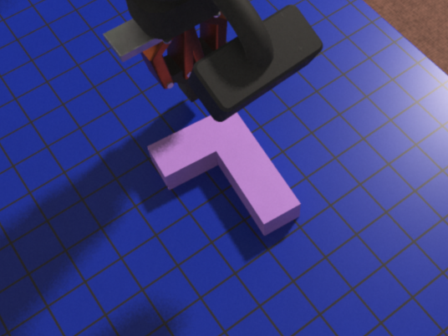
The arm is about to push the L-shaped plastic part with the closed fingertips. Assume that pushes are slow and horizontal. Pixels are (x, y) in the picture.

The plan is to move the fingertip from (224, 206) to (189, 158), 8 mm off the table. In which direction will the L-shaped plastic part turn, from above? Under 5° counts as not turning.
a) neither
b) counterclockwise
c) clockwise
c
